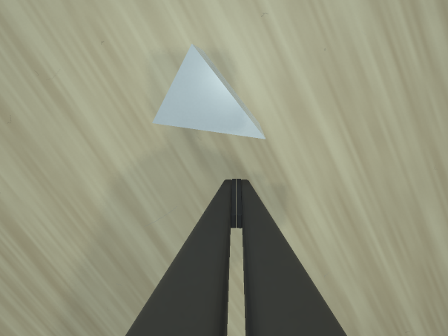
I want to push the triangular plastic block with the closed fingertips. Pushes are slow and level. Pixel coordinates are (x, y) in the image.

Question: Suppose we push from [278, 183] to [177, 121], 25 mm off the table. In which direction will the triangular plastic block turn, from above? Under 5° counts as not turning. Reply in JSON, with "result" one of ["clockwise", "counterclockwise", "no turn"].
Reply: {"result": "clockwise"}
